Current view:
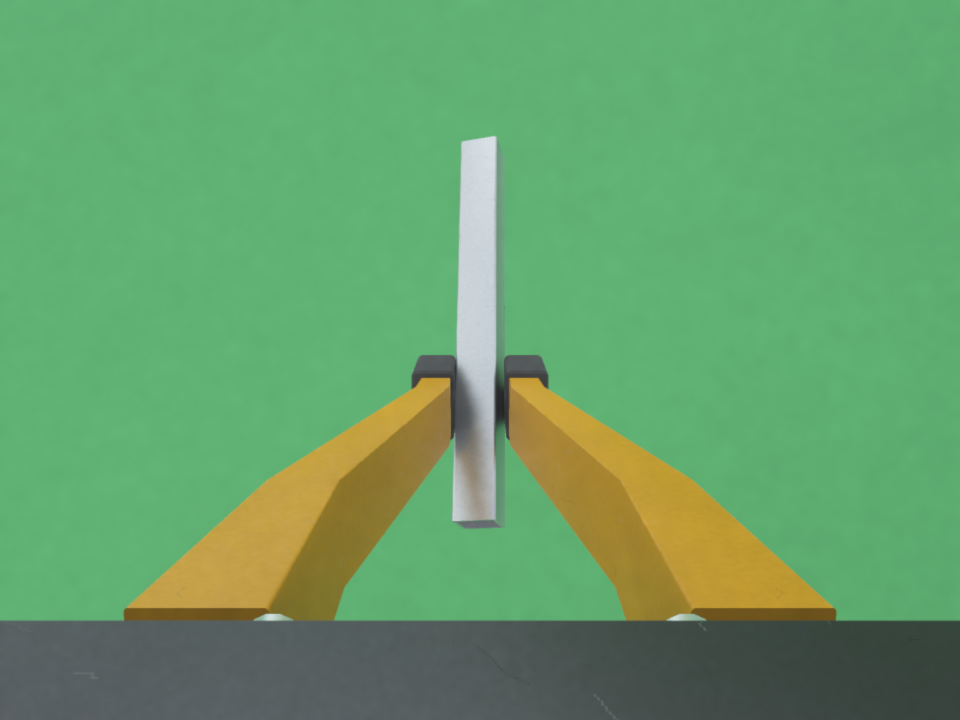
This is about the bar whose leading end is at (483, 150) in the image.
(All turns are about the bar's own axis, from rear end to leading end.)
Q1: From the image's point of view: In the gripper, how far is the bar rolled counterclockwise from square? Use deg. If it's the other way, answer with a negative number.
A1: 15
